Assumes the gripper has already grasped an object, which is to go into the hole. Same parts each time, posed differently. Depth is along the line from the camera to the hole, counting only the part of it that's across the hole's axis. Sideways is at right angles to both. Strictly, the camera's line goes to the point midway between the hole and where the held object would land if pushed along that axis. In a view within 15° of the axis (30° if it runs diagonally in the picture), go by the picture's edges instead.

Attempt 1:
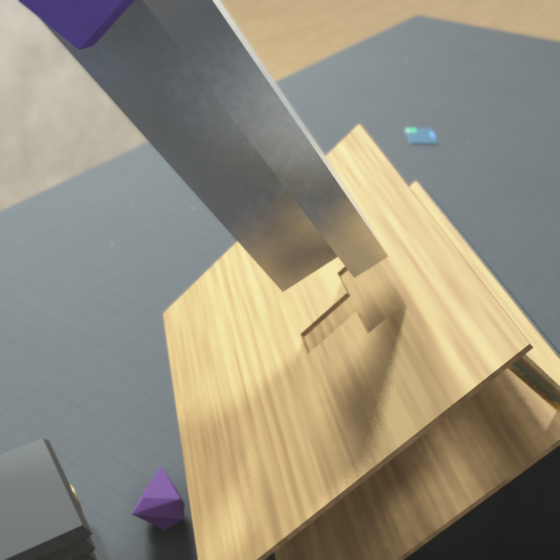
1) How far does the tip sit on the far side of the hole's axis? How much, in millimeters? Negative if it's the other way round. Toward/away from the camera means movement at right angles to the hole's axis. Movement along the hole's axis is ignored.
-1.5
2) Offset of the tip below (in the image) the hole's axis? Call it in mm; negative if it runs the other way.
-9.1
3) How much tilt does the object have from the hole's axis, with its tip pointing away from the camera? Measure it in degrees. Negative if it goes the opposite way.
7.9
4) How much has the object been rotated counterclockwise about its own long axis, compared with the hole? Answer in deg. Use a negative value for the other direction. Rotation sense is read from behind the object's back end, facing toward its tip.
-1.4
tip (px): (324, 255)
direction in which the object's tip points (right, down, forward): [0.50, 0.58, 0.64]
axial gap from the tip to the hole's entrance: 17.0 mm

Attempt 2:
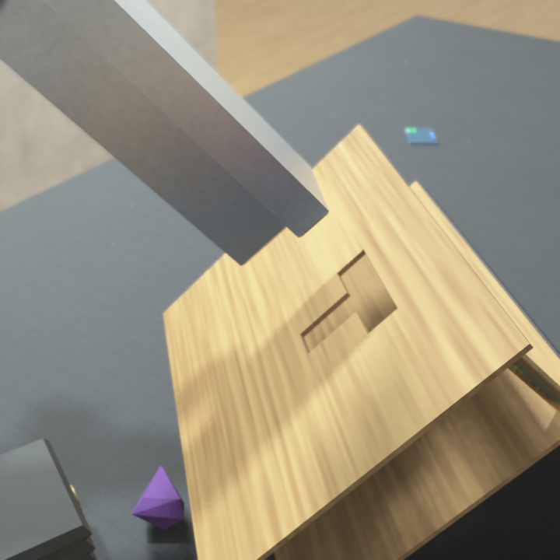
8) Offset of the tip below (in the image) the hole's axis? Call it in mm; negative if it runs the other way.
-7.9
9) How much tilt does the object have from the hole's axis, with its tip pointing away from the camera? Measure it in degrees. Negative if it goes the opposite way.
-6.3
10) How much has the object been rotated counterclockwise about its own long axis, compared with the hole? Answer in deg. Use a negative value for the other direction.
-1.0
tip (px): (280, 225)
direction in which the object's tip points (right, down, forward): [0.68, 0.59, 0.44]
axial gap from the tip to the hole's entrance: 30.1 mm

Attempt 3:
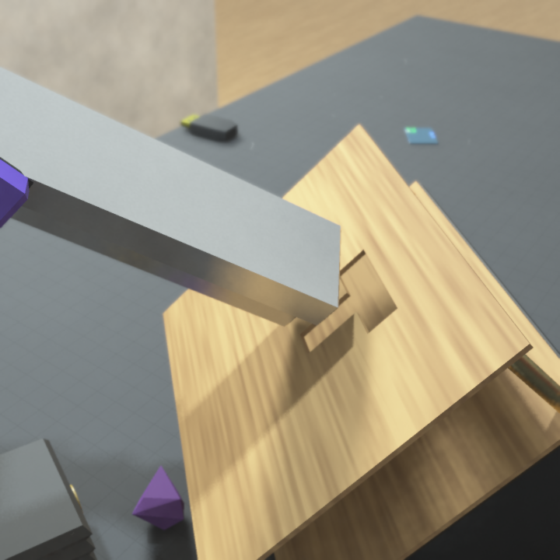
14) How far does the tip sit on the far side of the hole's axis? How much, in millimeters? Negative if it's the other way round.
6.6
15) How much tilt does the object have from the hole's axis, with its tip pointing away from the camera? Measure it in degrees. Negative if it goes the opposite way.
-10.8
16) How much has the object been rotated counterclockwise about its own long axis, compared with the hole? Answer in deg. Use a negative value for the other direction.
-23.7
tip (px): (313, 292)
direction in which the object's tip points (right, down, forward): [0.86, 0.36, 0.35]
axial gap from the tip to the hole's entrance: 6.7 mm

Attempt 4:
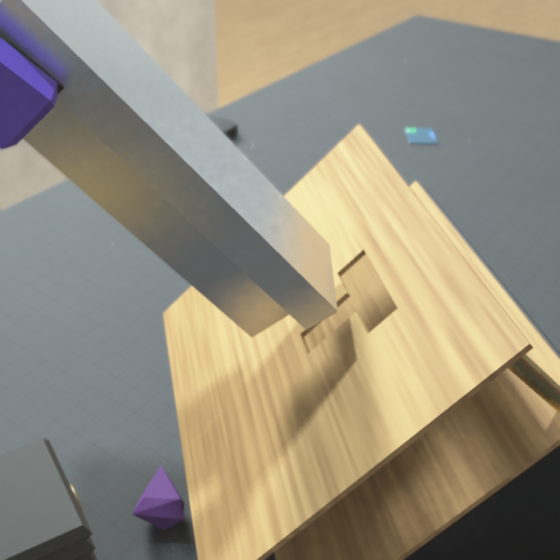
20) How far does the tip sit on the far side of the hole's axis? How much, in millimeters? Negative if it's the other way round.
2.2
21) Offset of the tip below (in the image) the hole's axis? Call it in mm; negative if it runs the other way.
6.4
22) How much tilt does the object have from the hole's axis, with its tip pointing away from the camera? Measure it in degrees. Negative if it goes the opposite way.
-3.0
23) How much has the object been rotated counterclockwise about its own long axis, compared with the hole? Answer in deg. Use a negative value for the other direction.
-10.9
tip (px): (293, 303)
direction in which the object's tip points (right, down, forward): [0.63, 0.60, 0.49]
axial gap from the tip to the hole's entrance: 12.8 mm

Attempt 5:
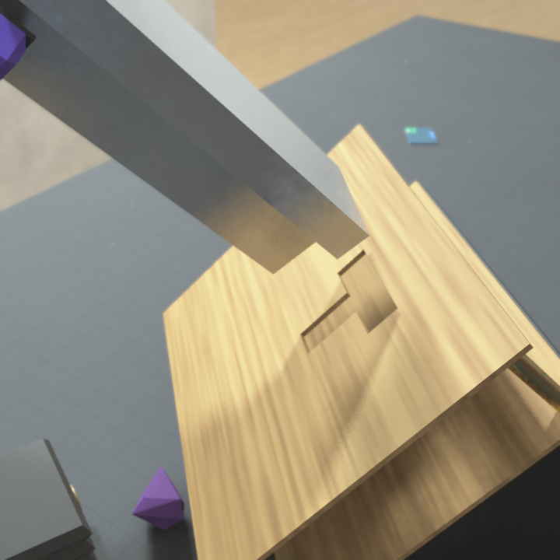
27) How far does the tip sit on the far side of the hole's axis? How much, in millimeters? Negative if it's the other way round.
-0.2
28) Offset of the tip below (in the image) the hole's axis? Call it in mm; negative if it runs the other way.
-11.4
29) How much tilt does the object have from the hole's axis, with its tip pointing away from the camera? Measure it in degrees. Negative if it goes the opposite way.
6.9
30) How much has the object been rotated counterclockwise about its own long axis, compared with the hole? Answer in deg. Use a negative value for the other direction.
-6.9
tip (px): (312, 233)
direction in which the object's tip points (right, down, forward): [0.63, 0.45, 0.63]
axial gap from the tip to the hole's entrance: 23.3 mm

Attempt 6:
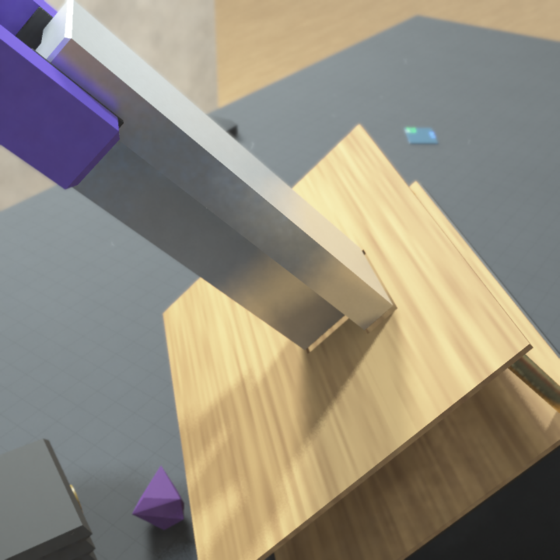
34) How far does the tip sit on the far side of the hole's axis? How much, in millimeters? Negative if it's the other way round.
0.0
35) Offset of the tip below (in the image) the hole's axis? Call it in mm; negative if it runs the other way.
0.0
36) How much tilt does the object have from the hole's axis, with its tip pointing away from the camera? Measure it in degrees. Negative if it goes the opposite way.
0.0
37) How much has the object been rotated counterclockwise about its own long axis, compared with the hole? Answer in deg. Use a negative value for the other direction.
0.0
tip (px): (339, 309)
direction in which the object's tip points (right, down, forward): [0.67, 0.51, 0.53]
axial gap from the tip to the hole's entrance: 0.7 mm

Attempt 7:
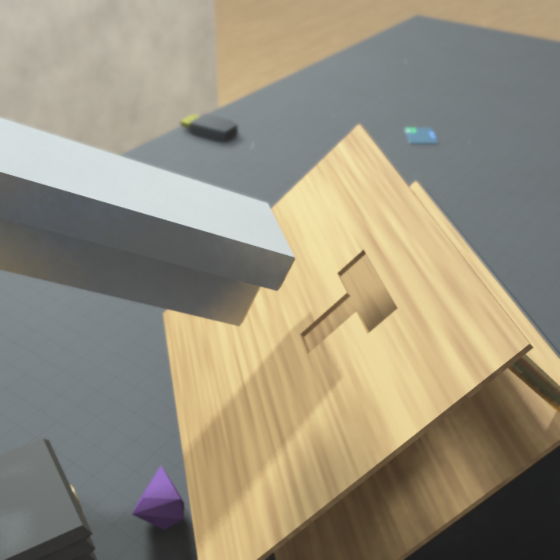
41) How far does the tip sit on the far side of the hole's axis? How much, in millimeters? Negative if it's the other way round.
1.5
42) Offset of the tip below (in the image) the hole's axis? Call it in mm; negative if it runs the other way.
5.4
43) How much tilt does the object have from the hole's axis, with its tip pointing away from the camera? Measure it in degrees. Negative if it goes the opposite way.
-6.0
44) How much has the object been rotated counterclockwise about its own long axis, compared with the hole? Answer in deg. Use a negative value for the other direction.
1.9
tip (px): (260, 275)
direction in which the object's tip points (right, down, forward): [0.88, 0.24, 0.42]
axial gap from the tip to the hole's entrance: 27.0 mm

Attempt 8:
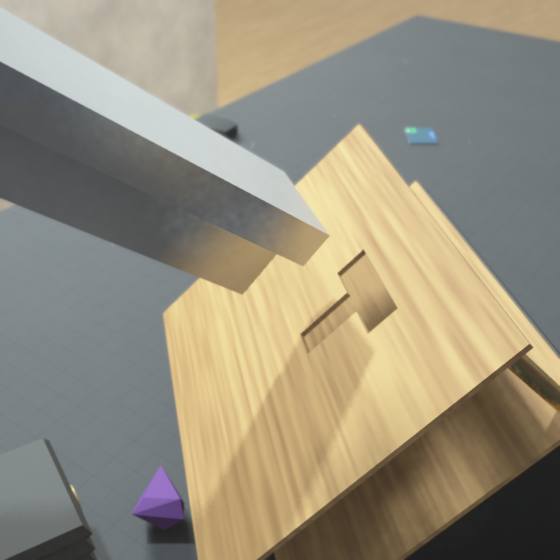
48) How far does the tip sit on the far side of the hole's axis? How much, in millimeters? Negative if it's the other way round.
-1.9
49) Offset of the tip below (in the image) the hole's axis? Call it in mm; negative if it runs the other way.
-2.6
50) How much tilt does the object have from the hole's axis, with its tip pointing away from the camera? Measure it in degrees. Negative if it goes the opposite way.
9.6
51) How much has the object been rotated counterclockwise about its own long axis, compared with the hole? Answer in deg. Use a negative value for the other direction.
1.4
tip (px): (272, 245)
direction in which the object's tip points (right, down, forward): [0.69, 0.30, 0.65]
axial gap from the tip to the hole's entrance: 31.5 mm
